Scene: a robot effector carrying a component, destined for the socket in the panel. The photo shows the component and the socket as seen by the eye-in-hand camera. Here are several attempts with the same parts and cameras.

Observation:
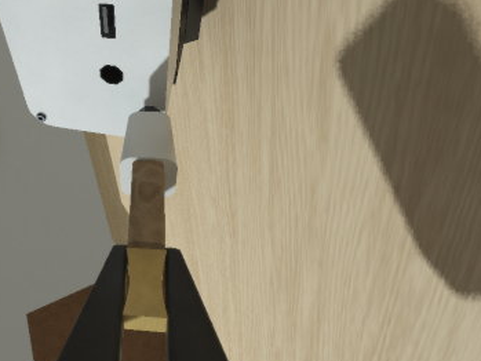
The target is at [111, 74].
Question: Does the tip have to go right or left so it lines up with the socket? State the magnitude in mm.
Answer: 17.9 mm left

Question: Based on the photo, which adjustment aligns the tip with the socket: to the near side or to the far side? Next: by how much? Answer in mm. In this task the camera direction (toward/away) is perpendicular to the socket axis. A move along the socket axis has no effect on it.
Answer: 11.1 mm to the near side

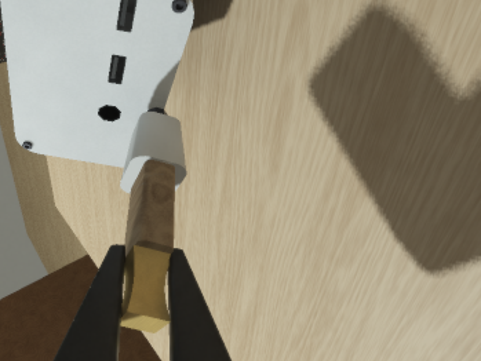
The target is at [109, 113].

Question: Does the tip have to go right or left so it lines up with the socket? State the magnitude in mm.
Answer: 18.5 mm left

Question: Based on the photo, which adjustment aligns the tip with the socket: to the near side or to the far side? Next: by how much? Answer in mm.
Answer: 2.7 mm to the far side

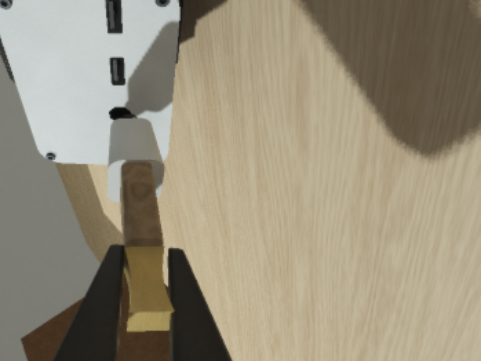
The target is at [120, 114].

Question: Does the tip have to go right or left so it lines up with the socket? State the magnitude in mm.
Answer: 3.7 mm left

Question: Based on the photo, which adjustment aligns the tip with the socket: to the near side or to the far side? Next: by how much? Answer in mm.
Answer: 0.6 mm to the far side
